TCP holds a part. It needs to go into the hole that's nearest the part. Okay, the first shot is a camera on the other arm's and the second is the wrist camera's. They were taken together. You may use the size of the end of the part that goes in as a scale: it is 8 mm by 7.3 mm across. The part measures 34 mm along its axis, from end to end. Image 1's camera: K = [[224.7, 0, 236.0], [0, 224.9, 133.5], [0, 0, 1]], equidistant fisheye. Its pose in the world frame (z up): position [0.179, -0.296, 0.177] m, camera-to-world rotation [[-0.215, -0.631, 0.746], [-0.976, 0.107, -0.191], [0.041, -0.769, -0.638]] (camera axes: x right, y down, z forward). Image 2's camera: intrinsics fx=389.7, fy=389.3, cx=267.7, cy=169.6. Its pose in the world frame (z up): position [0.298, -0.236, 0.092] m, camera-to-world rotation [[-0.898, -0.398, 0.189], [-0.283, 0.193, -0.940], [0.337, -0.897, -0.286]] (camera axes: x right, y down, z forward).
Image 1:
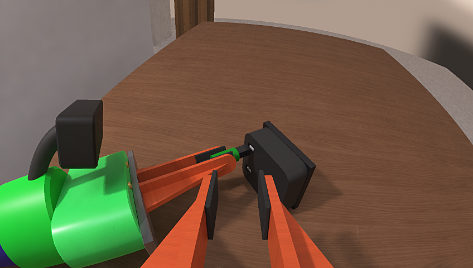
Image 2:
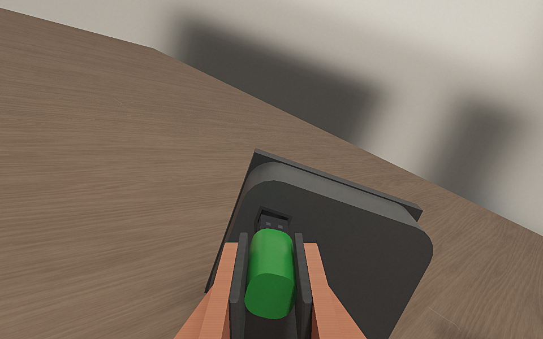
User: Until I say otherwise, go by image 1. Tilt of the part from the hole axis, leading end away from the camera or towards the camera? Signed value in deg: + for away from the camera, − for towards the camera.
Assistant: 0
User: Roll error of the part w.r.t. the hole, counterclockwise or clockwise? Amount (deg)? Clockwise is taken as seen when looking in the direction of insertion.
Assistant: 5° counterclockwise
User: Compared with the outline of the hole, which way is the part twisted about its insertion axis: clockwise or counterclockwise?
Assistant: It's twisted counterclockwise.
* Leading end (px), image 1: [248, 149]
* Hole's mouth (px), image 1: [250, 148]
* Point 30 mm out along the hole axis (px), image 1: [219, 160]
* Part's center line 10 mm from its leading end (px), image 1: [238, 153]
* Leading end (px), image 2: [271, 227]
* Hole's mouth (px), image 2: [271, 224]
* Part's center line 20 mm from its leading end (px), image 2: [270, 263]
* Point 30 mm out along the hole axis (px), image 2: [270, 281]
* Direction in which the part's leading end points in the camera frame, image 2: [0.01, -0.30, 0.95]
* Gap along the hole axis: 2.1 mm
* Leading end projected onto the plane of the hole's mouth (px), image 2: [271, 224]
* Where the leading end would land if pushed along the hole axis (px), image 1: [250, 148]
